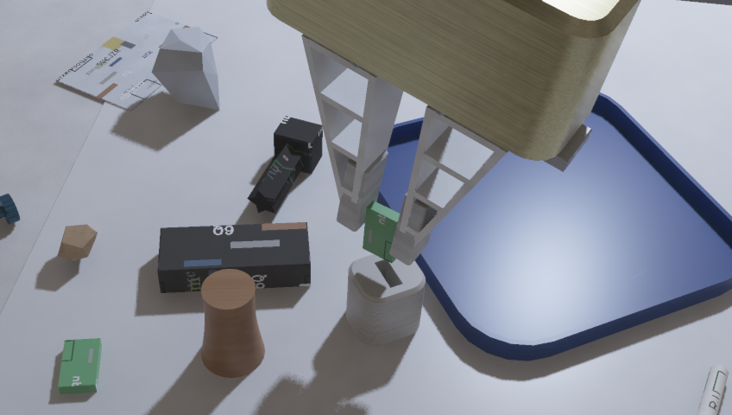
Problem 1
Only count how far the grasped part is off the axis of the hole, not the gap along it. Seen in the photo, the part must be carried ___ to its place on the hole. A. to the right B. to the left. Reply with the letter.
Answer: A
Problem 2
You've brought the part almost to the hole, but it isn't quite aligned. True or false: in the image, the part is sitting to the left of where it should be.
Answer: True
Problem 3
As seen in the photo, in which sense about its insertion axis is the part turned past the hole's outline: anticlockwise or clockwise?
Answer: anticlockwise
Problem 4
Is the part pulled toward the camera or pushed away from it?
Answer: pushed
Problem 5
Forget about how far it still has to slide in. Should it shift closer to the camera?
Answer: Yes
